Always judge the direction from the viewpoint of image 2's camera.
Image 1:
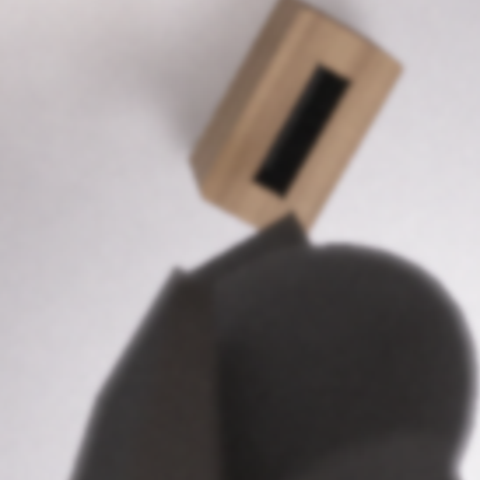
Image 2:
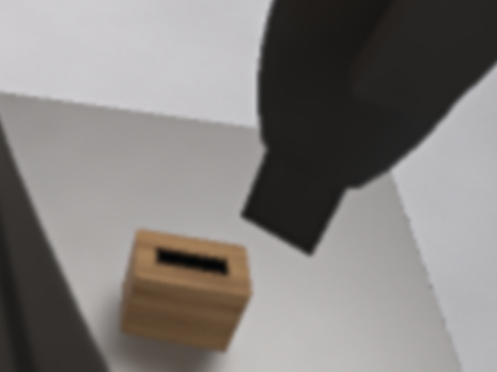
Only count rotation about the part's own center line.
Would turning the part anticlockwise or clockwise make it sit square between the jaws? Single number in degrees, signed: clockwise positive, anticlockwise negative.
-31
